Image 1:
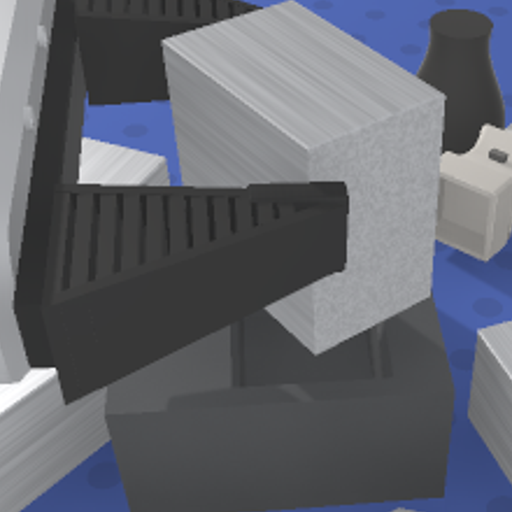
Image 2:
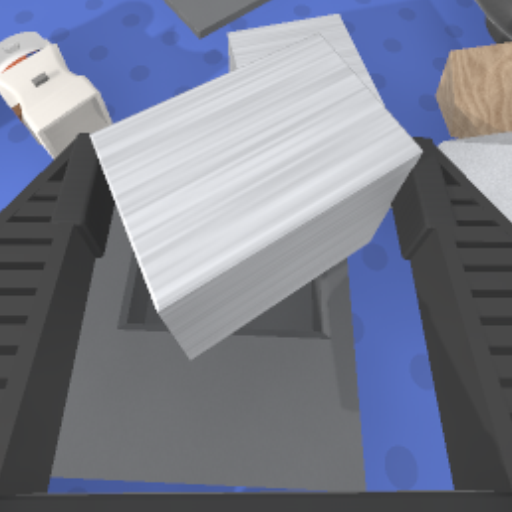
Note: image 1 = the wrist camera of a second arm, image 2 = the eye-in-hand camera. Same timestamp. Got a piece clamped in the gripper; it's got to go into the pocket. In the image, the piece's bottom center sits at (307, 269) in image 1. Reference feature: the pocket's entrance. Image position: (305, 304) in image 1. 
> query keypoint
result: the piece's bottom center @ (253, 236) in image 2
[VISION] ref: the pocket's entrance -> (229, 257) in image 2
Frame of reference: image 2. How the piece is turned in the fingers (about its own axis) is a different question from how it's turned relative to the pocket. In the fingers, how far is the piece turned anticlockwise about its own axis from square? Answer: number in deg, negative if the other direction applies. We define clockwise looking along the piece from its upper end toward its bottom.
29.9
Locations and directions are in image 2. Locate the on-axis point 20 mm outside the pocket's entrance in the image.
(227, 235)
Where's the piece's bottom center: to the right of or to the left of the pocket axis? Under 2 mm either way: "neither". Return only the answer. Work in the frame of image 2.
right
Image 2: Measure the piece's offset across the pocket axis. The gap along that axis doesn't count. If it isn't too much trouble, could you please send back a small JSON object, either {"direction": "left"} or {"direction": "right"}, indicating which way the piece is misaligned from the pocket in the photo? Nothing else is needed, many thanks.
{"direction": "right"}
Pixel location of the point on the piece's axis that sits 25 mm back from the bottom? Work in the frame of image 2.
(254, 202)
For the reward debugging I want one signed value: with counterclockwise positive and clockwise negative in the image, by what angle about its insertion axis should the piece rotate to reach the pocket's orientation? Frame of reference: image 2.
-32.2°
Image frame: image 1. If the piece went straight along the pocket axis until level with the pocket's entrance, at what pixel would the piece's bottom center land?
(310, 322)
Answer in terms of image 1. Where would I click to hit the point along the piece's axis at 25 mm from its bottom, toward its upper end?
(304, 186)
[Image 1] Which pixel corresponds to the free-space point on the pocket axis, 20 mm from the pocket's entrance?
(303, 246)
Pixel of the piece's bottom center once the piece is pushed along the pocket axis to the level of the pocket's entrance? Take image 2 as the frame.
(253, 255)
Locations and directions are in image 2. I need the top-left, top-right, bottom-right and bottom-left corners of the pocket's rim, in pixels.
(149, 195), (317, 202), (323, 330), (125, 321)
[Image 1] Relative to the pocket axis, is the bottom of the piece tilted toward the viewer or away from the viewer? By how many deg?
0.0°
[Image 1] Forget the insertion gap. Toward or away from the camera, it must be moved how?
Away from the camera
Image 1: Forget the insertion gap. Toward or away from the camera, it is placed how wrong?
Too much toward the camera
